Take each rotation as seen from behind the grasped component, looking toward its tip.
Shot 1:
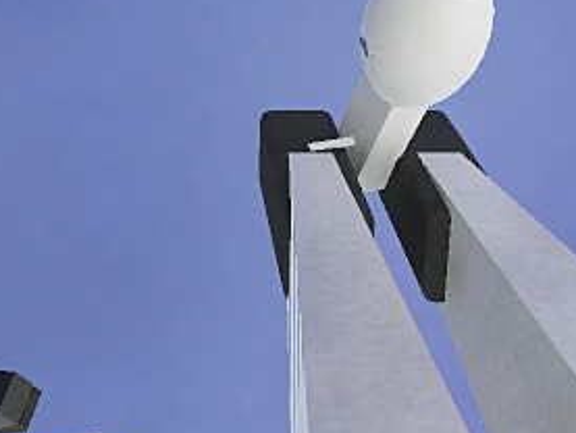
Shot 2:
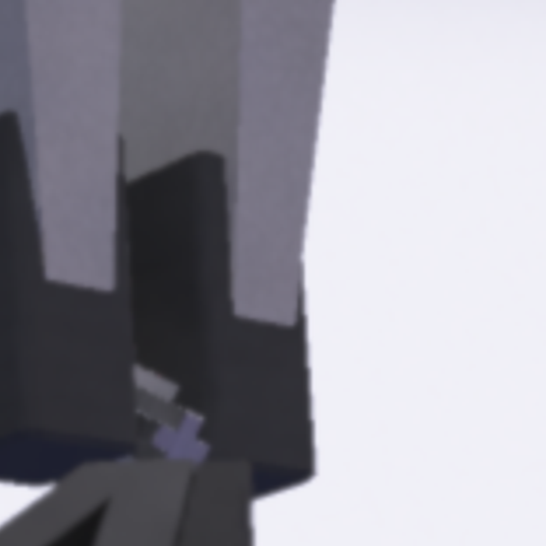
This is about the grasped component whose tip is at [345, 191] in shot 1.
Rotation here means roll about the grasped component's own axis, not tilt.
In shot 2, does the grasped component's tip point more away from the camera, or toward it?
Toward

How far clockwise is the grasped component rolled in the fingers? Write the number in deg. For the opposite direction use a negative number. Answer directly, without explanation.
-12

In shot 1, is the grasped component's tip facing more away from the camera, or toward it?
Away
